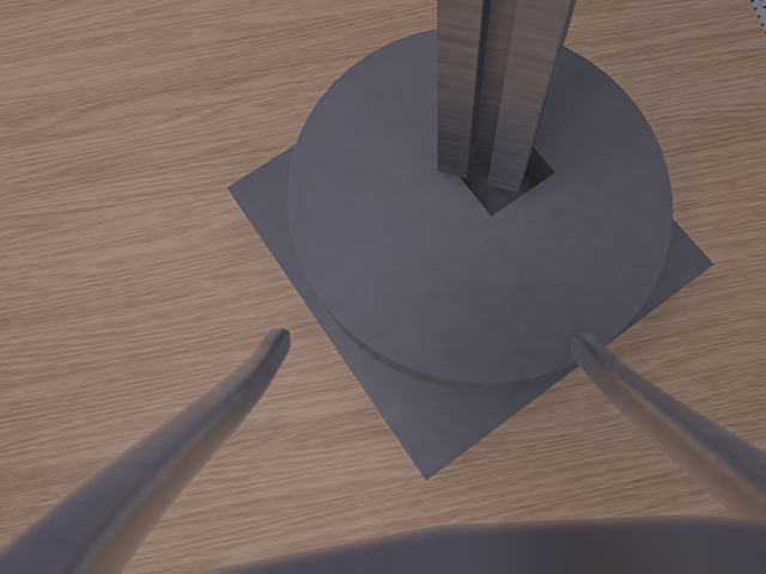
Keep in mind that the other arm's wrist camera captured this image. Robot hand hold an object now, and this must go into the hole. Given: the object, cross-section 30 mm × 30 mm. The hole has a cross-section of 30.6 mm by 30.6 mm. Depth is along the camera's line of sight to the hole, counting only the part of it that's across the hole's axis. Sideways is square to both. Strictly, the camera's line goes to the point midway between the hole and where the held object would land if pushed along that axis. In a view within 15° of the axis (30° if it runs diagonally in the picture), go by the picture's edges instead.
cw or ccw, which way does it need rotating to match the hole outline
cw
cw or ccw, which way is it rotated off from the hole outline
ccw
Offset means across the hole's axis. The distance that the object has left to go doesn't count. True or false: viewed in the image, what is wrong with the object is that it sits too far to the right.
False
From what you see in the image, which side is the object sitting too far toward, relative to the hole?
The left
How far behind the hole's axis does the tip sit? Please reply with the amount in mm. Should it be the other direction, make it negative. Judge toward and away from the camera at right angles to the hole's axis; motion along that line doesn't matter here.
+0.6
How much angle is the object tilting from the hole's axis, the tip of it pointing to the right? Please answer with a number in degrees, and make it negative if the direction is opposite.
+8
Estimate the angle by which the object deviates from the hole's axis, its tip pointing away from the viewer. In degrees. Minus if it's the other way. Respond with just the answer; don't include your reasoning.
-6
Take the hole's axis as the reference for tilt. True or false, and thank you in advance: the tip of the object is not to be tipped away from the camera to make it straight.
False
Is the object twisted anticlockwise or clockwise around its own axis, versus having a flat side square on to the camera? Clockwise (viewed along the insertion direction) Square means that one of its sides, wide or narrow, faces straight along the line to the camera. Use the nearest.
Clockwise
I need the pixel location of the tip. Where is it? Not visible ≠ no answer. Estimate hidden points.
[489, 148]
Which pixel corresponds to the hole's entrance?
[498, 164]
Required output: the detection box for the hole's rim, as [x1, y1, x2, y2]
[442, 114, 555, 216]
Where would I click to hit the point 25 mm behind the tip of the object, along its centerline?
[496, 100]
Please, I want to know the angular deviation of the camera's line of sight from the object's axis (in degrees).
37 deg
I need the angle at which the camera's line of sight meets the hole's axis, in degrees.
29 deg
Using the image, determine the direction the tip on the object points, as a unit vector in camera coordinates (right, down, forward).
[0.10, 0.37, 0.92]
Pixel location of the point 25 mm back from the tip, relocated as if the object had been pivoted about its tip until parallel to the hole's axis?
[503, 109]
